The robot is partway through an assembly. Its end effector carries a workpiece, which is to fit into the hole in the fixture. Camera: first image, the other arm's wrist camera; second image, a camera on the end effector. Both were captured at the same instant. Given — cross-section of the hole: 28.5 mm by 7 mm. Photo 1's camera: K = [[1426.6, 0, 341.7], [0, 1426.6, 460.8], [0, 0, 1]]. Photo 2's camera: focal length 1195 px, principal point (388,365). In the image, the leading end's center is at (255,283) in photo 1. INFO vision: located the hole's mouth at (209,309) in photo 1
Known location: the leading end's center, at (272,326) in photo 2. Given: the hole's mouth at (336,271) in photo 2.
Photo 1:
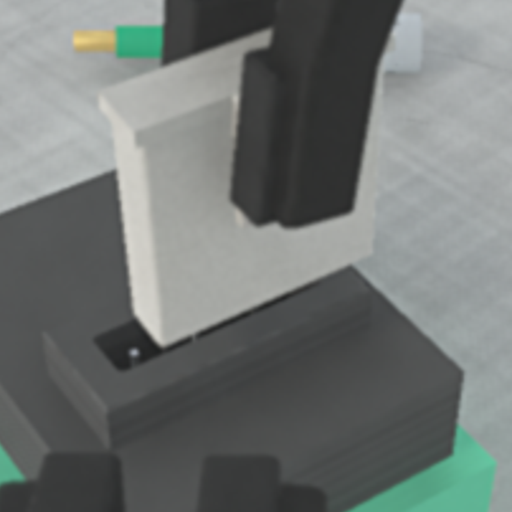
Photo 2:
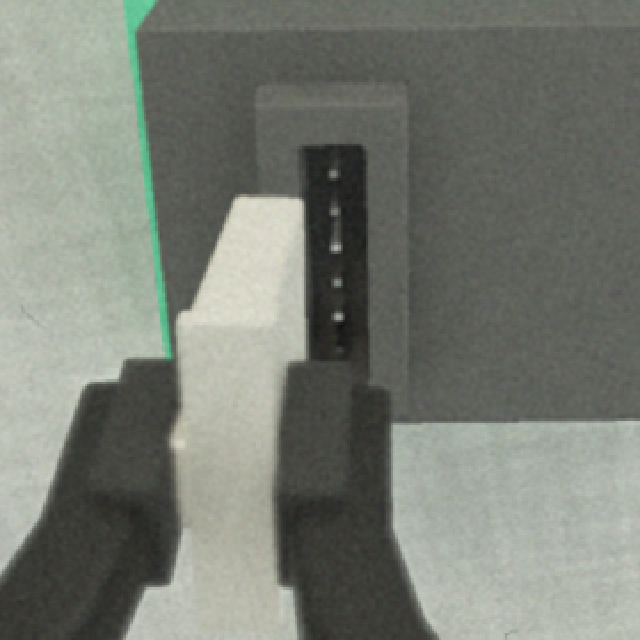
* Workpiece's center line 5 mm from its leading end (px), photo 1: (255,250)
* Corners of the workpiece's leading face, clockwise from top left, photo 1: (132,312), (342,222), (374,255), (161,349)
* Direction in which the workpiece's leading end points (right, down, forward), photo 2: [0.02, -0.47, 0.88]
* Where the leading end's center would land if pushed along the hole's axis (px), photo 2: (277,293)
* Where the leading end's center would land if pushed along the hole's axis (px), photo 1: (256,332)
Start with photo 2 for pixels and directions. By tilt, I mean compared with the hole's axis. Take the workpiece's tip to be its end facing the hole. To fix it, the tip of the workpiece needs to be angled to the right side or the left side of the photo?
It needs to be angled to the left side.
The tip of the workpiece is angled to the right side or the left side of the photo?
It is angled to the right side.
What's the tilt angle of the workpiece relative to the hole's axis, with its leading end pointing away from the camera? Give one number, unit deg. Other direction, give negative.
+1
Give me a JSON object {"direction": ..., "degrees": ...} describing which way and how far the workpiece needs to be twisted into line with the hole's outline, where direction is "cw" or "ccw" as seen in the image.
{"direction": "ccw", "degrees": 2}
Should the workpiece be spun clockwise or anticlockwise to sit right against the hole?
anticlockwise
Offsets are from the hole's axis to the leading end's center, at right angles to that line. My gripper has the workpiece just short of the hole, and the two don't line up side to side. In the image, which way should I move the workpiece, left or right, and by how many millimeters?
Right, 6.0 mm
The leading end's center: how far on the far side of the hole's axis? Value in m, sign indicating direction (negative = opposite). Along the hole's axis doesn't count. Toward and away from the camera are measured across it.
+0.0034
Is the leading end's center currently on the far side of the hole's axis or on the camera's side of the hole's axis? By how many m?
Far side, 0.0034 m
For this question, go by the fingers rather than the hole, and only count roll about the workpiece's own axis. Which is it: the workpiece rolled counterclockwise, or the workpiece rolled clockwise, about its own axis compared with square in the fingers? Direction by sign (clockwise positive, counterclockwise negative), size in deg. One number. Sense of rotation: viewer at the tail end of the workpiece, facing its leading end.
0
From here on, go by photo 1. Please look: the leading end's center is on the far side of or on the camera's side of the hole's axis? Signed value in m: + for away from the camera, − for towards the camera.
-0.0042
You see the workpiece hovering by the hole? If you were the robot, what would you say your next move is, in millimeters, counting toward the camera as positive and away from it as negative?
-4.2 mm
